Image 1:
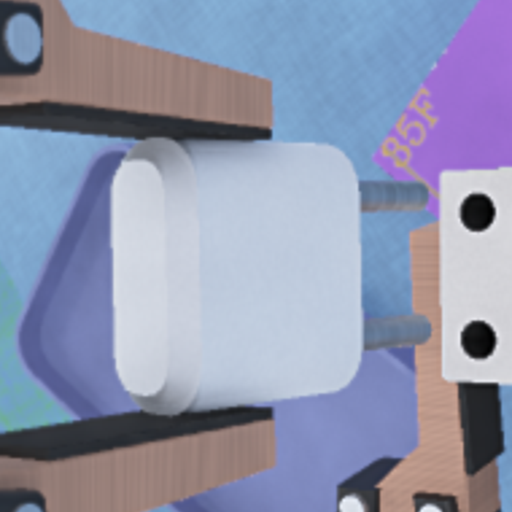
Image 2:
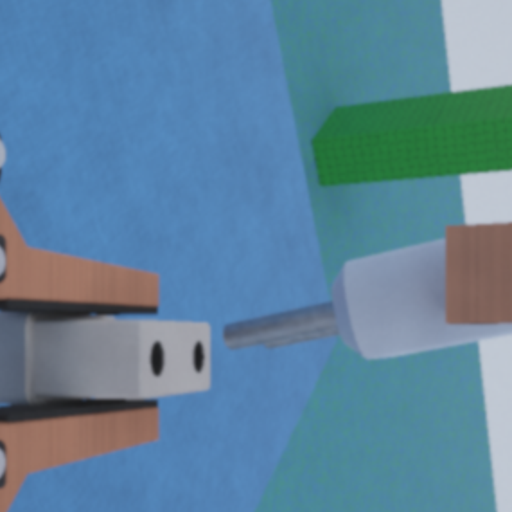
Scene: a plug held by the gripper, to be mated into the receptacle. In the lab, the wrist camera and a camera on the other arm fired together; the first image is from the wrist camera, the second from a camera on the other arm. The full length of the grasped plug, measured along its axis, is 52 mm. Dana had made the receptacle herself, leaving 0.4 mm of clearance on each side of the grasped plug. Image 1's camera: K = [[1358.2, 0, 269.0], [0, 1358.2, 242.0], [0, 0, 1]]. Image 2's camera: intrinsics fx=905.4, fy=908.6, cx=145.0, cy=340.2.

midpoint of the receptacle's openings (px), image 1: (477, 276)
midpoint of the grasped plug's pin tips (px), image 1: (420, 262)
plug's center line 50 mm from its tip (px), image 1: (151, 277)
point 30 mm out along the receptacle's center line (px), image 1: (378, 281)
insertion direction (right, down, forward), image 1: [0.56, 0.00, 0.83]
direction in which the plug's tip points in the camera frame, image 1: [0.71, -0.02, 0.70]
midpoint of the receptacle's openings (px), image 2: (179, 357)
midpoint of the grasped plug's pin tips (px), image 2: (246, 337)
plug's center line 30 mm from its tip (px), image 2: (424, 300)
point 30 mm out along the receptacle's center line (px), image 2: (352, 359)
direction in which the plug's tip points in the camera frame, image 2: [-0.89, 0.19, 0.42]
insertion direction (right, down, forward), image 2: [-0.91, 0.00, 0.41]
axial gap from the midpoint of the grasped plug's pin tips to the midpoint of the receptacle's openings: 11.5 mm
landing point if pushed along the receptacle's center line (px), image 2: (183, 337)
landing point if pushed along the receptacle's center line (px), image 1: (456, 261)

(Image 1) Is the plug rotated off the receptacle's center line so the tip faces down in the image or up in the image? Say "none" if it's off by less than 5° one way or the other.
none

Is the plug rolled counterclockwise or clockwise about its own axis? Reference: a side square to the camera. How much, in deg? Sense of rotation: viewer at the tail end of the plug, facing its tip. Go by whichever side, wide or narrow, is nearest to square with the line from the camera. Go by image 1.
clockwise, 3°

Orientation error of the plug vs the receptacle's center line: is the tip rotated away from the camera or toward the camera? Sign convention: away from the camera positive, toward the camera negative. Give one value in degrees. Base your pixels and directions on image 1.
-11

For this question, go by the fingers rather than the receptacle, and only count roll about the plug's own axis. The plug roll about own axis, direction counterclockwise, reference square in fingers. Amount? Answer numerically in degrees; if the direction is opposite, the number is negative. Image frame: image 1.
0

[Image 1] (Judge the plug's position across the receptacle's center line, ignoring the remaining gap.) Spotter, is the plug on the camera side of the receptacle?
No

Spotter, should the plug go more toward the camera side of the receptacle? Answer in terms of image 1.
Yes
